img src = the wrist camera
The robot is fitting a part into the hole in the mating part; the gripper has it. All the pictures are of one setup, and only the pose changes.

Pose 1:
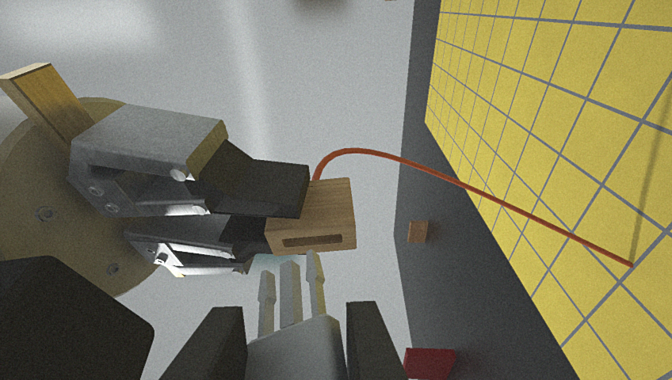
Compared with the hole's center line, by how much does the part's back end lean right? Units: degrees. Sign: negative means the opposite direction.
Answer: 6

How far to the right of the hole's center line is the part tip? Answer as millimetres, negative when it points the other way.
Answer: -6.8

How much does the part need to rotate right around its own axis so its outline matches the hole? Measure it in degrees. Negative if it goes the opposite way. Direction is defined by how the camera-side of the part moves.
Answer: 23

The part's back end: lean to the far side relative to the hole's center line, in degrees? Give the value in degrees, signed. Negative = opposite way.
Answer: 0

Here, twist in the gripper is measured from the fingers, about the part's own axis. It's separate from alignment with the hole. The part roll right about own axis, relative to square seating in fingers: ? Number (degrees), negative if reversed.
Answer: -28
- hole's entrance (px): (312, 240)
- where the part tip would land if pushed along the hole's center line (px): (292, 234)
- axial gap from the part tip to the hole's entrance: 11.3 mm

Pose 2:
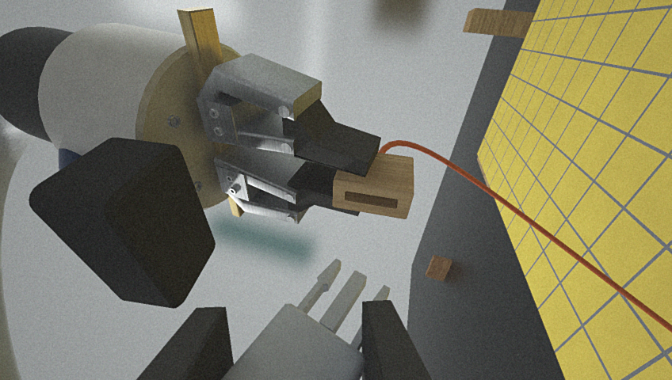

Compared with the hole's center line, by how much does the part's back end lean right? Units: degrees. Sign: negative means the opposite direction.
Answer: -21

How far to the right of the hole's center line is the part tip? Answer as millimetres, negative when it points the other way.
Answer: 1.0

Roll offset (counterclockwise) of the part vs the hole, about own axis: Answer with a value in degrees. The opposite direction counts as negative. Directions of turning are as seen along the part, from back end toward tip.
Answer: 1

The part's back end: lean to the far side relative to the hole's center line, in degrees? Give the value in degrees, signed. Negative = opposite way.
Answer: -1

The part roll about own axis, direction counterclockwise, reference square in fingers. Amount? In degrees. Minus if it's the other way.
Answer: -1
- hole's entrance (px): (370, 199)
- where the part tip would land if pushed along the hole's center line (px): (372, 203)
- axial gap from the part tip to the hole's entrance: 33.0 mm

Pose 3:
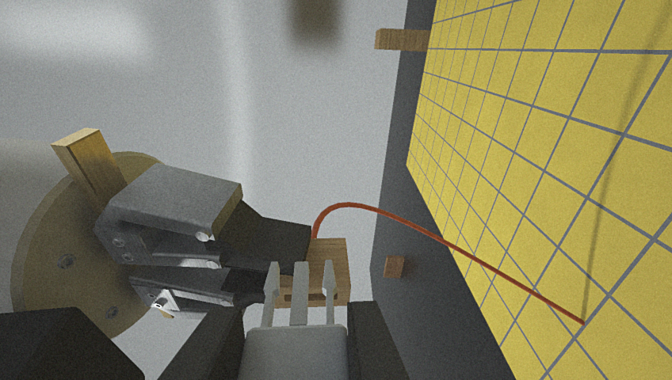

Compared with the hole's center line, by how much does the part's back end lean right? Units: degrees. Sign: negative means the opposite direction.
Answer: 0

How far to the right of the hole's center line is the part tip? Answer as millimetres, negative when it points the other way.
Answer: -3.4

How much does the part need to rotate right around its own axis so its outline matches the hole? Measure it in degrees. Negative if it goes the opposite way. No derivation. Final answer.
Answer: 1

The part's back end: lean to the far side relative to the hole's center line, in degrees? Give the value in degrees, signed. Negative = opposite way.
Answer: 4

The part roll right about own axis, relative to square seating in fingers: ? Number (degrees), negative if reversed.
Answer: 0
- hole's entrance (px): (311, 297)
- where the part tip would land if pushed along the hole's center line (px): (303, 250)
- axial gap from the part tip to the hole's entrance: 5.6 mm
